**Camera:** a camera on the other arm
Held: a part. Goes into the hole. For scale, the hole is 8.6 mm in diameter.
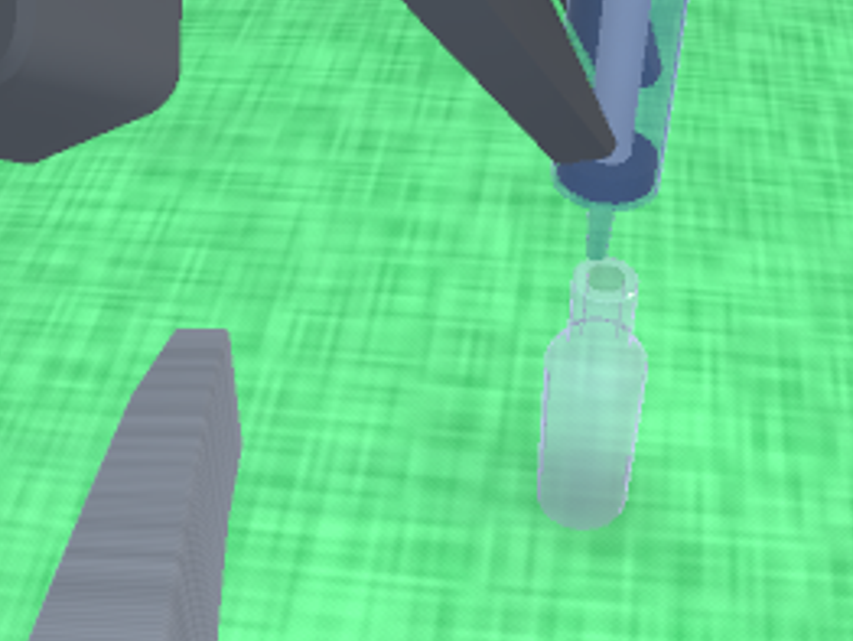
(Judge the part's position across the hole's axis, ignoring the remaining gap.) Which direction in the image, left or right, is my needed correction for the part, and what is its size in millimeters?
Right, 2.7 mm

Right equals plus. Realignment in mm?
2.7 mm

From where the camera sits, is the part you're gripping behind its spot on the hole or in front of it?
Behind

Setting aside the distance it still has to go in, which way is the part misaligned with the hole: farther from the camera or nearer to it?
Farther

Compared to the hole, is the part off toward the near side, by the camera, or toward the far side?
Toward the far side, 3.9 mm.

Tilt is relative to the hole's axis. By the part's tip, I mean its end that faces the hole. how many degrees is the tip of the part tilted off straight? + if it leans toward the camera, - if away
+4°
